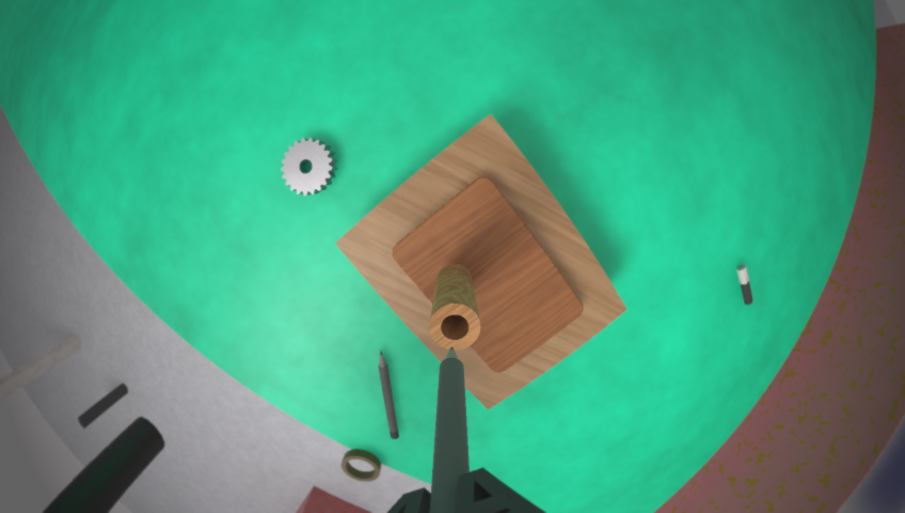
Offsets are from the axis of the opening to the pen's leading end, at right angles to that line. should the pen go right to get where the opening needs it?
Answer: yes

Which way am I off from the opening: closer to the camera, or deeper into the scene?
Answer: Deeper into the scene.
